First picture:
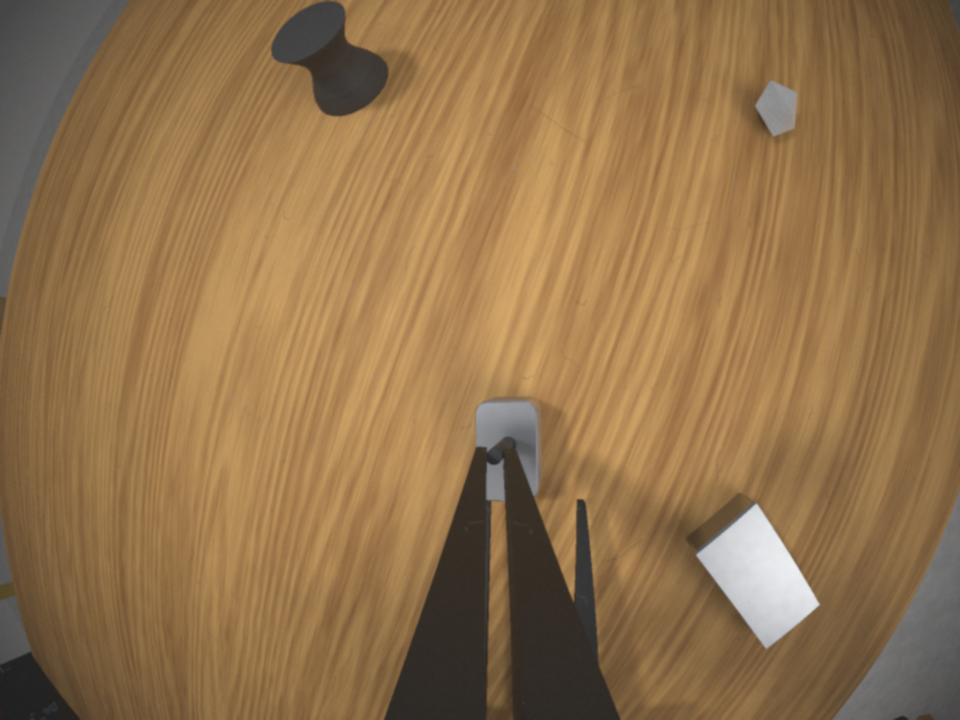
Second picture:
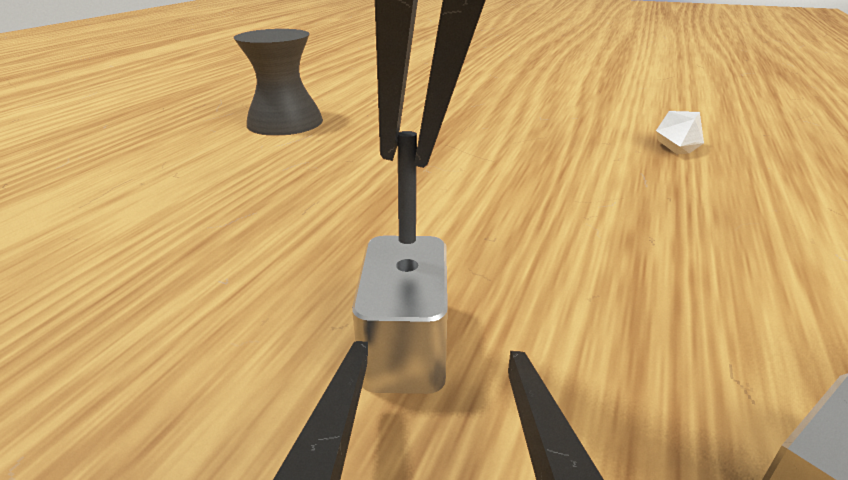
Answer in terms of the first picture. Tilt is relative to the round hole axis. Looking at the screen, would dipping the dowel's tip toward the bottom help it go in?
No
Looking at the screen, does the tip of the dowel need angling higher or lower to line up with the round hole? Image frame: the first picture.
Higher
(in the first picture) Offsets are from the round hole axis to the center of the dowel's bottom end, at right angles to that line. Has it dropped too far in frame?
No
